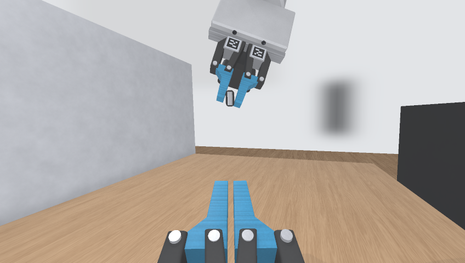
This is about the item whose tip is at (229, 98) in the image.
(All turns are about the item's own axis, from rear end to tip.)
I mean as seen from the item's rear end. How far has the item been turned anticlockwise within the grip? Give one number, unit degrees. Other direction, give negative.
-19
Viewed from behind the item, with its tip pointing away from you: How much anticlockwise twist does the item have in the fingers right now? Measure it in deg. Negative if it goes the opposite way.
-19
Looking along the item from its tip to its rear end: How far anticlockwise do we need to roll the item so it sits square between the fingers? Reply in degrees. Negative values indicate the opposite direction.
-19
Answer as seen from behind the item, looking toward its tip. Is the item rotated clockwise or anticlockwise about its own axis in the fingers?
clockwise
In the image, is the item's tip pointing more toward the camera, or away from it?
toward
